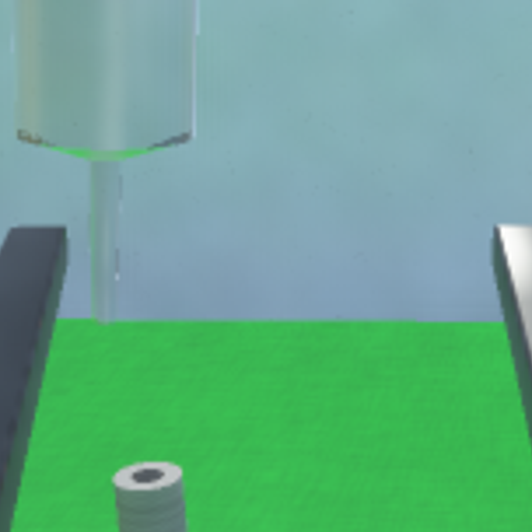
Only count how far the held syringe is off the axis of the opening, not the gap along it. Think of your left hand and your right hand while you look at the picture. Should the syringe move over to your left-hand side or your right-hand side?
It should move over to the right-hand side.
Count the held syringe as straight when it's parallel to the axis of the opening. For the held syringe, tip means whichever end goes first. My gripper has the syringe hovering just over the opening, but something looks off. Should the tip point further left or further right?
Further right.
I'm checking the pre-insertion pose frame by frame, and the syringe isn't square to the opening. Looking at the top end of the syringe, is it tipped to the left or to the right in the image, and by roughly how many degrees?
To the right, about 6°
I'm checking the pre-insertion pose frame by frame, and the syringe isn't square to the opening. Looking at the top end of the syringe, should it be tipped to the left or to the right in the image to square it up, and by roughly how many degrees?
To the left, about 6°
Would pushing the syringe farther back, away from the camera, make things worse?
Yes
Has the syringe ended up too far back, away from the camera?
Yes
